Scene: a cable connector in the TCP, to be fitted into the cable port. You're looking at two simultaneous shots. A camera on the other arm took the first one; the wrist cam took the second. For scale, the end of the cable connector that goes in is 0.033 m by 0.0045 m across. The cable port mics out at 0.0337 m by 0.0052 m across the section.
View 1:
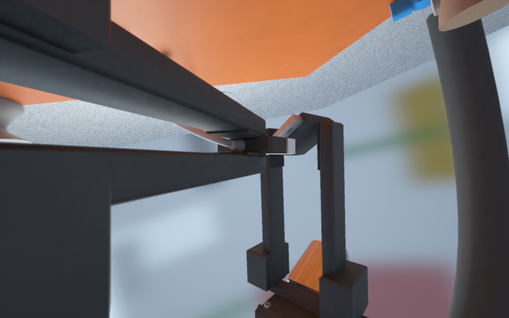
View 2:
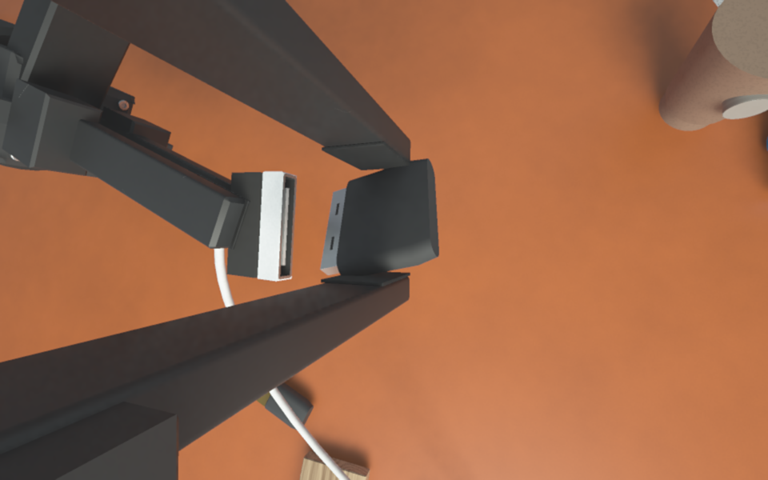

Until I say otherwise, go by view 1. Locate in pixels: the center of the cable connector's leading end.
(277, 134)
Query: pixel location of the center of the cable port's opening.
(267, 147)
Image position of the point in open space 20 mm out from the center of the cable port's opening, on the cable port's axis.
(285, 148)
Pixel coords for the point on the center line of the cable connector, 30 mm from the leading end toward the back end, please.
(308, 137)
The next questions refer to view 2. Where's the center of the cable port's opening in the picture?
(287, 226)
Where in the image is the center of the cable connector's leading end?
(330, 231)
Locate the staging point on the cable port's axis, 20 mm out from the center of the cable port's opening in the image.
(338, 229)
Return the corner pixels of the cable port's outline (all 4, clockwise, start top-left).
(285, 176), (295, 178), (289, 275), (279, 276)
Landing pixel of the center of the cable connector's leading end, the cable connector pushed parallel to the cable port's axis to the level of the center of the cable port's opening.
(303, 229)
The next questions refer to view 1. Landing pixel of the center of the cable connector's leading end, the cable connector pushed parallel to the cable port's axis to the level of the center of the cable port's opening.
(266, 132)
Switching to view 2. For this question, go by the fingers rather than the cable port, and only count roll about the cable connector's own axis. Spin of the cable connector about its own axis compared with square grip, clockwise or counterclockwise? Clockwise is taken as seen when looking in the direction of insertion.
Clockwise
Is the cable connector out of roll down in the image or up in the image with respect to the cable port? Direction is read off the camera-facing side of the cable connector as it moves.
Up
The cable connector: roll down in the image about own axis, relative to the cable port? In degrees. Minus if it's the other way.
-31
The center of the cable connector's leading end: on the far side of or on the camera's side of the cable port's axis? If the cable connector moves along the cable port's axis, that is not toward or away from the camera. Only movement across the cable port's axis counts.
Far side
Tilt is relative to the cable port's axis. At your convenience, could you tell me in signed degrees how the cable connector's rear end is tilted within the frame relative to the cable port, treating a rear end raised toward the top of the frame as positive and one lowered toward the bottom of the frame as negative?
+16°
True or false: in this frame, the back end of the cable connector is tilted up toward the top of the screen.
True
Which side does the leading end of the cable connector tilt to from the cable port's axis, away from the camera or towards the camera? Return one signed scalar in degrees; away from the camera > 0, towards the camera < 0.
+1
